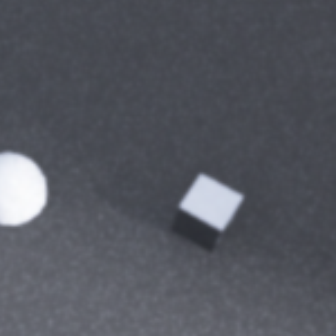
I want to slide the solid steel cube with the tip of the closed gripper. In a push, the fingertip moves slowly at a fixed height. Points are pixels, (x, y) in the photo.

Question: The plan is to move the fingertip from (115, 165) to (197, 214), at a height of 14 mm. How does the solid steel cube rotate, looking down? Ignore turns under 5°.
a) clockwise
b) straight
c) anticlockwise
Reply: c
